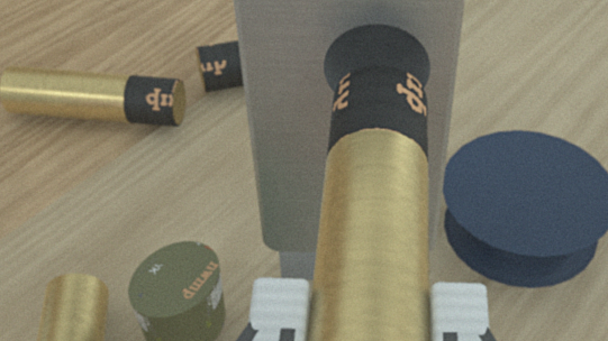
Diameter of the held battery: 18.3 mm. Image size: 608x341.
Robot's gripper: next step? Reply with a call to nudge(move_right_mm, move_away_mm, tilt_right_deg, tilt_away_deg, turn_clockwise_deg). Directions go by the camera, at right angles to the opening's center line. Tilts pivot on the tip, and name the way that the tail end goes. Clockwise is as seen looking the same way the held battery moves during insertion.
nudge(-0.7, -4.2, 1, 1, 0)
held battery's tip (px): (380, 102)
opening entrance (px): (377, 69)
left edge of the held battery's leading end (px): (333, 101)
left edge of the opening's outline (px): (323, 68)
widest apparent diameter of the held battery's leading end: 94 px
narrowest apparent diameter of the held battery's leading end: 73 px
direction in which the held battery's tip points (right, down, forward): [0.01, -0.74, 0.68]
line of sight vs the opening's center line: 37 degrees
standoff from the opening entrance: 5.0 mm
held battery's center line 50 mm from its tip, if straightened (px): (377, 312)
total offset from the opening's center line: 4.3 mm
